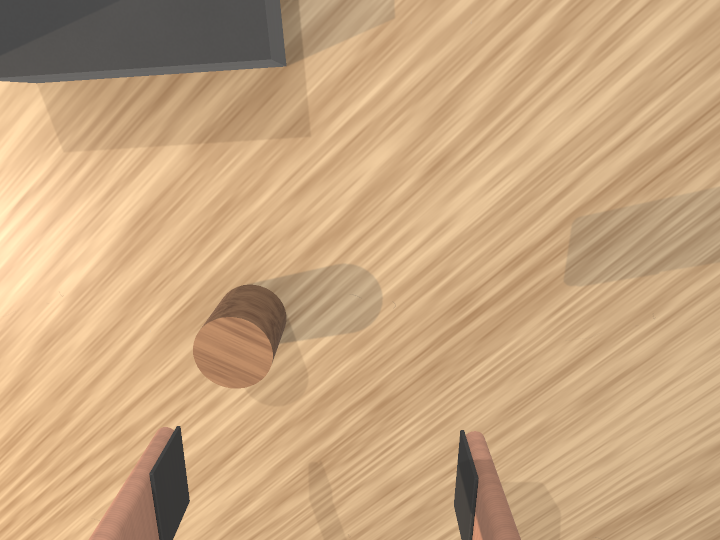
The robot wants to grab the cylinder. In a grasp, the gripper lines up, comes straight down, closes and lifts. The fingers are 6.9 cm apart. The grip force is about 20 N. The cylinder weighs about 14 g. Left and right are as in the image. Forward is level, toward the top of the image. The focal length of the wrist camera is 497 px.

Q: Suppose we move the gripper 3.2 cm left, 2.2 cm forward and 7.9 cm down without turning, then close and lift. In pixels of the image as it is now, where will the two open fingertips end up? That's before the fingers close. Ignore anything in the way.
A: (167, 278) and (343, 280)

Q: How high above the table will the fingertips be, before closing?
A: 1.6 cm

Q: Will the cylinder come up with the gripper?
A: No

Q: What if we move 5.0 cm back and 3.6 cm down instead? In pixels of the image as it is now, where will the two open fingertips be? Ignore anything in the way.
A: (235, 511) and (430, 513)

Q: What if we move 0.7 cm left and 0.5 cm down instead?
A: (164, 452) and (426, 455)

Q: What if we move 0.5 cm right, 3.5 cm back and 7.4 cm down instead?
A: (266, 410) and (431, 412)
